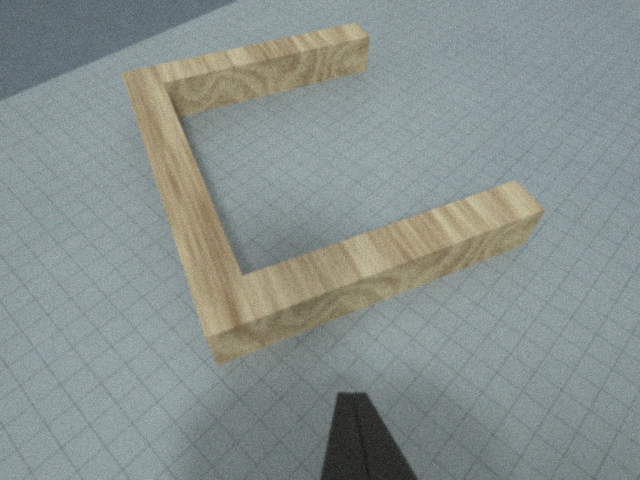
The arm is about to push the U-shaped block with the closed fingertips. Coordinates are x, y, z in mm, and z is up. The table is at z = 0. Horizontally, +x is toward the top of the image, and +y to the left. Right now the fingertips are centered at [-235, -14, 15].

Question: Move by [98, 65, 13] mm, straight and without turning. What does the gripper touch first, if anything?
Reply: The U-shaped block

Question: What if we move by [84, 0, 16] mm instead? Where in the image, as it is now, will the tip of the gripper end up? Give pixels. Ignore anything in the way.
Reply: [344, 166]

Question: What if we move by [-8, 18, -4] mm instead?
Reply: [288, 440]

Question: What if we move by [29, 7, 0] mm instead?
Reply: [326, 317]

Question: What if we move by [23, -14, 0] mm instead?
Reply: [391, 334]
